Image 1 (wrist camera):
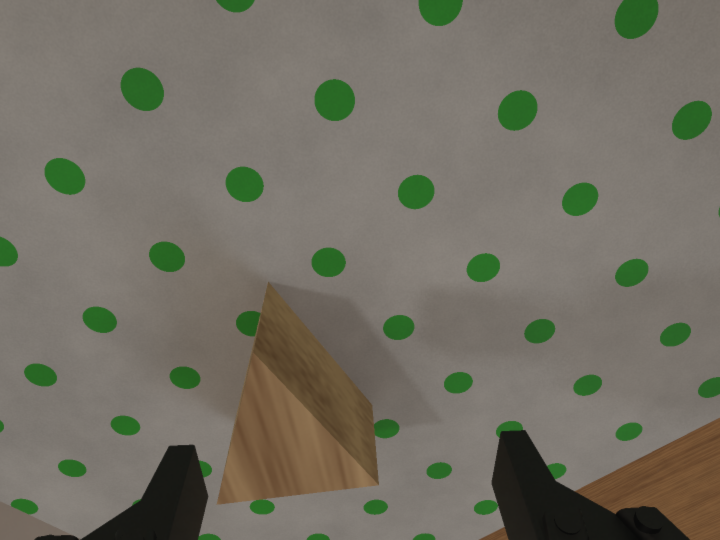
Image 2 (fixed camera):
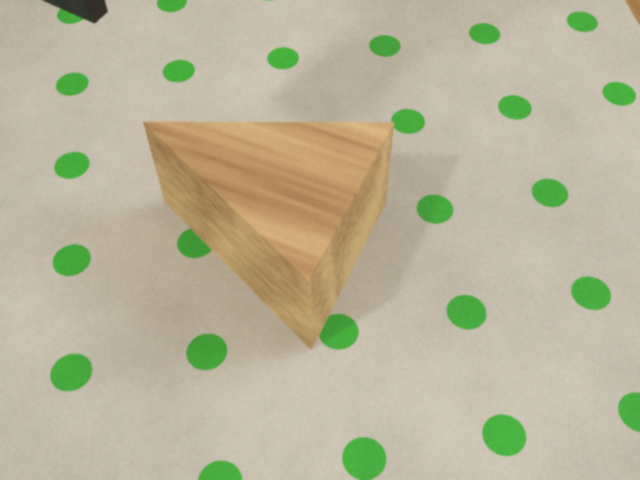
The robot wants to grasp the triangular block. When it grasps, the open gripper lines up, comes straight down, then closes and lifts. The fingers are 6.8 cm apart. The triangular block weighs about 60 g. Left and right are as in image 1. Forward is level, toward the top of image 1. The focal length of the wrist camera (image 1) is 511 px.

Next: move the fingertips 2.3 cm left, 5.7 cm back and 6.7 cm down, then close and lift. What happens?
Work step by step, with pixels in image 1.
Open fingertips: [203, 424] and [374, 416]
Their height above the table: 2.4 cm
Way in: clear.
The fingers overlap it by 1.8 cm from their tips.
Width at the pads: 5.2 cm
Once gripped, the pads press on it about 25° from head-on.
Weight: about 60 g
Center of mass: [289, 410], 0.3 cm horizontally from the middle of where it's gripped
The pads can hold that.
Answer: It's held firmly, and lifts cleanly.

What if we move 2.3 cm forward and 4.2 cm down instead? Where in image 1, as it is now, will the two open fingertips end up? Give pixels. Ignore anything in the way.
[222, 290] and [466, 281]

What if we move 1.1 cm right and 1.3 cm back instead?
[257, 504] and [533, 491]
